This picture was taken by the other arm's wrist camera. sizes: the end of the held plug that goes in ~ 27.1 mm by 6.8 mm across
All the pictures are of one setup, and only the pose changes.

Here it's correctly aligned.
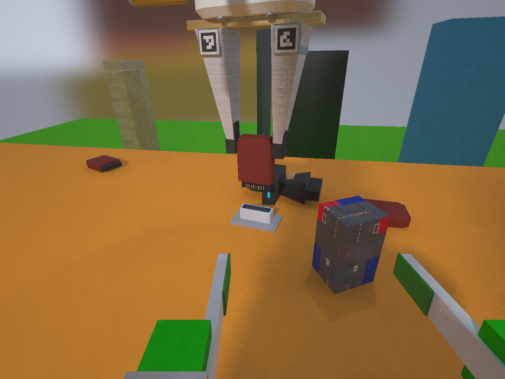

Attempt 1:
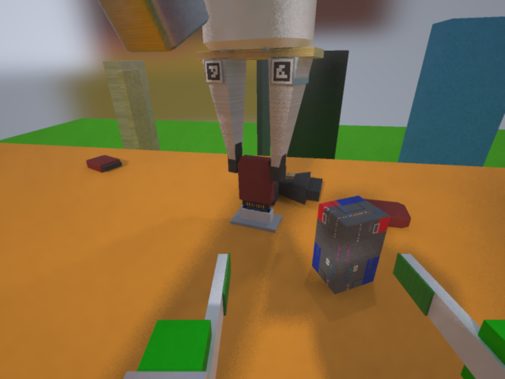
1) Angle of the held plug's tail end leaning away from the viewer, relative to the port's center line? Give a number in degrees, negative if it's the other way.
0
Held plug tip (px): (256, 205)
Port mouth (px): (256, 208)
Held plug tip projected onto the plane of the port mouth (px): (256, 208)

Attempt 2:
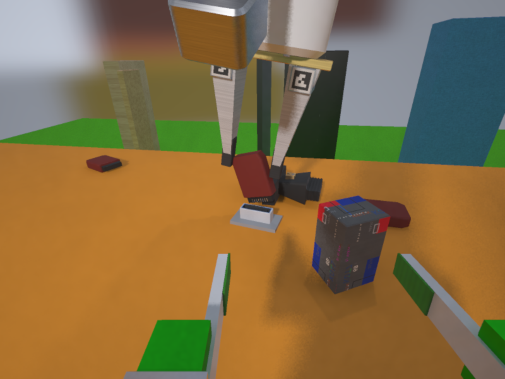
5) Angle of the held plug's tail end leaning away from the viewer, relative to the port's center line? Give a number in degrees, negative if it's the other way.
6
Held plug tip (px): (261, 200)
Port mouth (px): (256, 208)
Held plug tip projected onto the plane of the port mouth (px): (261, 204)

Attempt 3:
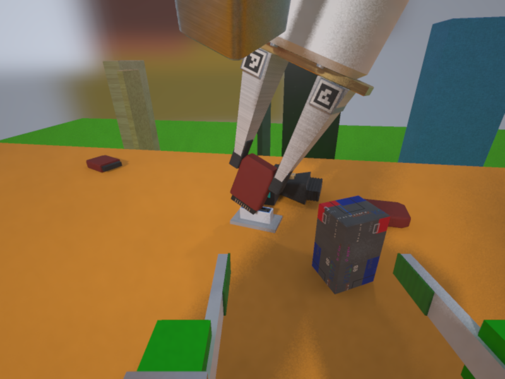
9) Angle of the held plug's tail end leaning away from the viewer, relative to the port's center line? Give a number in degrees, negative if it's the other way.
-7
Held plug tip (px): (243, 205)
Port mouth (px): (256, 208)
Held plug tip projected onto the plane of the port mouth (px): (243, 211)

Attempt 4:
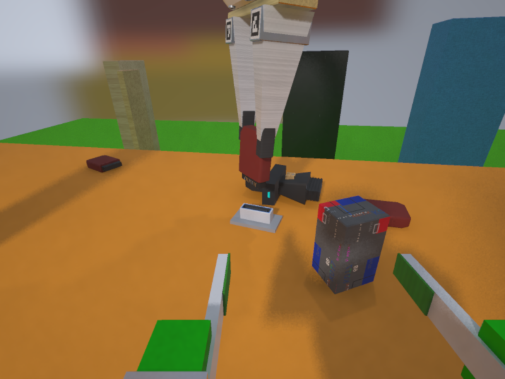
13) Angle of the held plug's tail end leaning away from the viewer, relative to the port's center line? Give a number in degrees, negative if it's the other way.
0
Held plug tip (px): (252, 182)
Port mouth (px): (256, 208)
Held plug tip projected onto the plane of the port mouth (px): (253, 210)

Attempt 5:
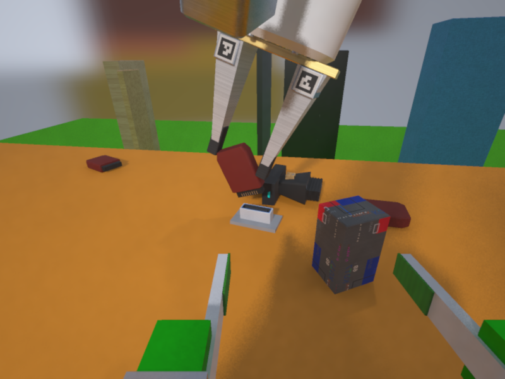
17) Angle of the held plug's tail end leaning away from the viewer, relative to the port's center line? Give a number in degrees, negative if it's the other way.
2
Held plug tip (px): (251, 193)
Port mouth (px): (256, 208)
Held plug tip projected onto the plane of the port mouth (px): (251, 205)
